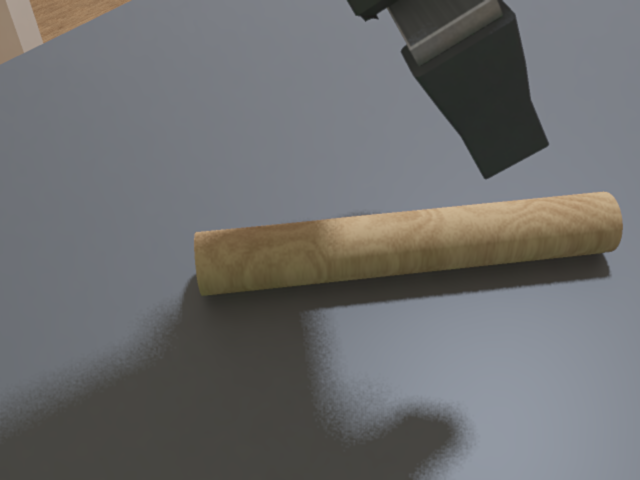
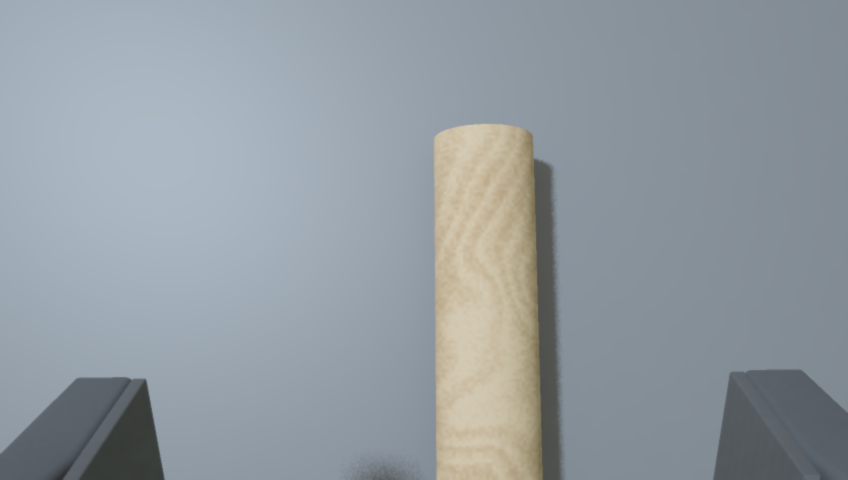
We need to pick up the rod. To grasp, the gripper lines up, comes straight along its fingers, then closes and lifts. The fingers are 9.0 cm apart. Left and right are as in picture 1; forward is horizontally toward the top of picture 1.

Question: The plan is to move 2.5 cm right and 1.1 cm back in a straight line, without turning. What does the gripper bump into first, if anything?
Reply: Nothing
